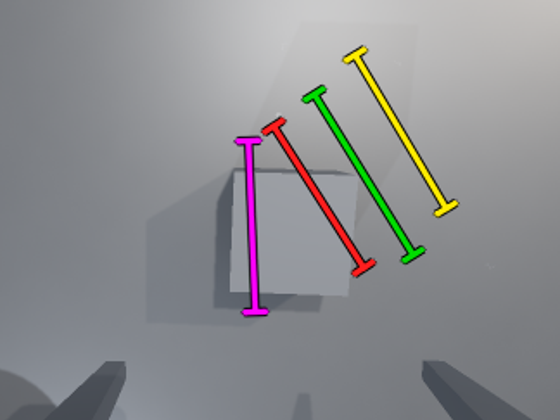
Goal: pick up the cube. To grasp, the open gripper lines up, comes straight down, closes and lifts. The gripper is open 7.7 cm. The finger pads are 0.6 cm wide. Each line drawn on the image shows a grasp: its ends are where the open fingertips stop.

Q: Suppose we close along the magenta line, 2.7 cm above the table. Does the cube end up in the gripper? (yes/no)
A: yes
